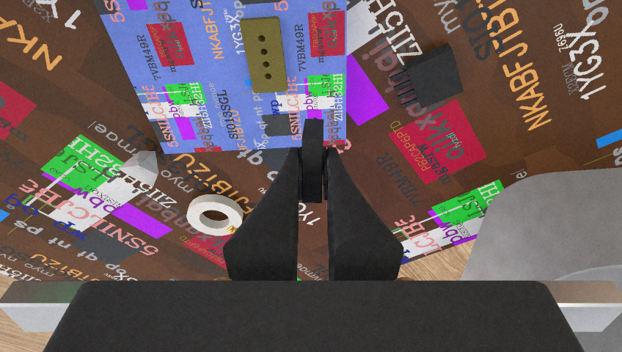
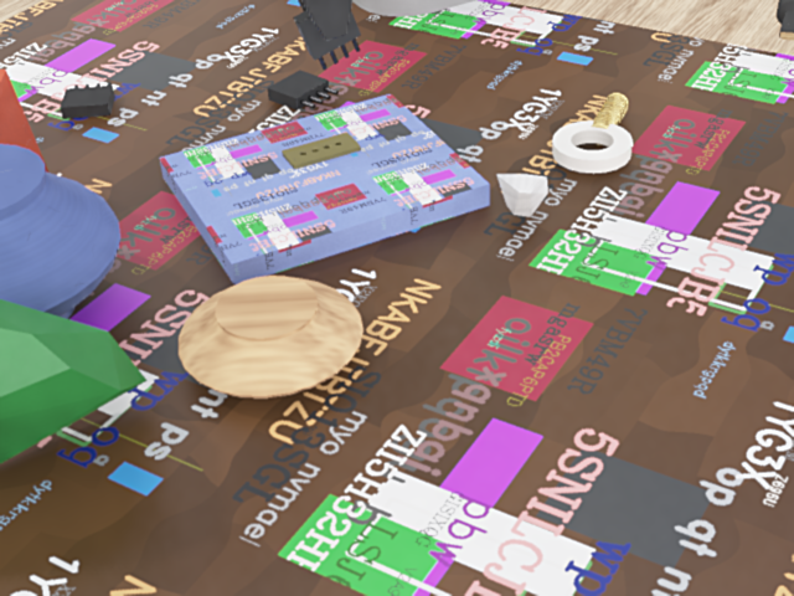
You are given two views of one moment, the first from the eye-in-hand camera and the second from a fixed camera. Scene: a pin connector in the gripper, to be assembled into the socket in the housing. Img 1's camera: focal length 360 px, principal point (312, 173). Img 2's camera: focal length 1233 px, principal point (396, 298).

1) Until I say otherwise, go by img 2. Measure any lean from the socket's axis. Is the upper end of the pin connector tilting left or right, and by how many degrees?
Left, 16 degrees

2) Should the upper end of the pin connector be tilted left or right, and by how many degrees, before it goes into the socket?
Right, 16 degrees

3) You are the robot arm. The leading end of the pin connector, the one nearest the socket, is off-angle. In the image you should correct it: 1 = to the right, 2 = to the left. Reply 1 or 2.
2

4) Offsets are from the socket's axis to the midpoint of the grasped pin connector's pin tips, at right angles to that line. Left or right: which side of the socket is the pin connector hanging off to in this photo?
right

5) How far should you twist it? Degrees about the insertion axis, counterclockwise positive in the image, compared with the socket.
+4

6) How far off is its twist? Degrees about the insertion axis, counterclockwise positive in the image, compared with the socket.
-4

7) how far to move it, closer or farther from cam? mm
closer, 23.1 mm

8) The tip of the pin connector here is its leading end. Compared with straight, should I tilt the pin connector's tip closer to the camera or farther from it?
Closer to the camera.
